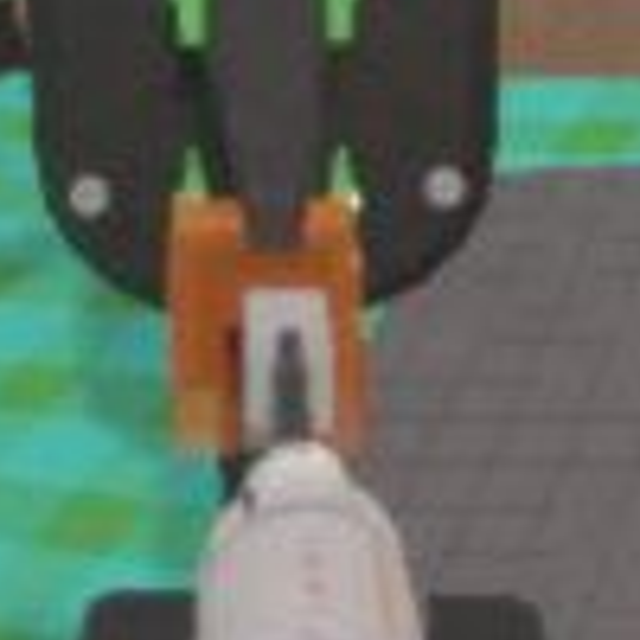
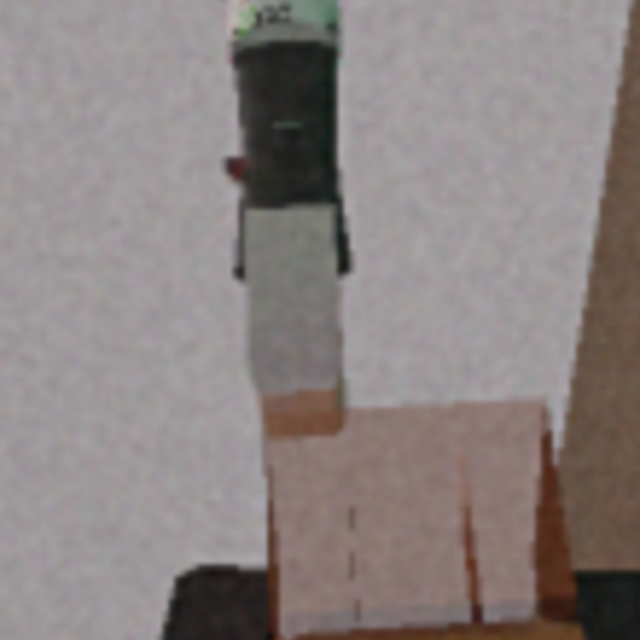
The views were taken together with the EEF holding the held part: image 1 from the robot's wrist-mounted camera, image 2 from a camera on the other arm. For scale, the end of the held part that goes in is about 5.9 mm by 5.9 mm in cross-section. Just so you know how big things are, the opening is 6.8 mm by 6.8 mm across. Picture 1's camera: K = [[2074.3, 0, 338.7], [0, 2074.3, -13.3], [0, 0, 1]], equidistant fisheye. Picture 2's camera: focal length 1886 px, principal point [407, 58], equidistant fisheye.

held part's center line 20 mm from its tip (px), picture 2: [290, 193]
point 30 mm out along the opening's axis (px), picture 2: [376, 149]
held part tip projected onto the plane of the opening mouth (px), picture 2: [302, 509]
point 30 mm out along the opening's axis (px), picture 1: [272, 513]
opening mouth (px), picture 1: [266, 365]
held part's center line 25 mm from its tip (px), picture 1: [293, 443]
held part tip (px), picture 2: [298, 414]
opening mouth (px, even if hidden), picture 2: [405, 490]
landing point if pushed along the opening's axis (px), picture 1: [283, 293]
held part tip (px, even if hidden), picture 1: [284, 322]
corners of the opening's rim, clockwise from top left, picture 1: [224, 327], [307, 325], [308, 402], [226, 404]
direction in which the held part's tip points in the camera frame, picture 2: [0.07, 0.64, -0.76]

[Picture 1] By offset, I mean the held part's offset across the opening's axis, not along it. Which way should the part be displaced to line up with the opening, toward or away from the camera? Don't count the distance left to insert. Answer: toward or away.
away

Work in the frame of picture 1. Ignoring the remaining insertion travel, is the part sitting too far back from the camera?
No.

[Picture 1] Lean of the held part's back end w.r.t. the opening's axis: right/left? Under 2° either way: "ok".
ok

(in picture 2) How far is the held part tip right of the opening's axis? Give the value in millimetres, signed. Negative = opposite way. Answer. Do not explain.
-6

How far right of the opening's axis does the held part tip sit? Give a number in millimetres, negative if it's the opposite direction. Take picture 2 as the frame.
-6
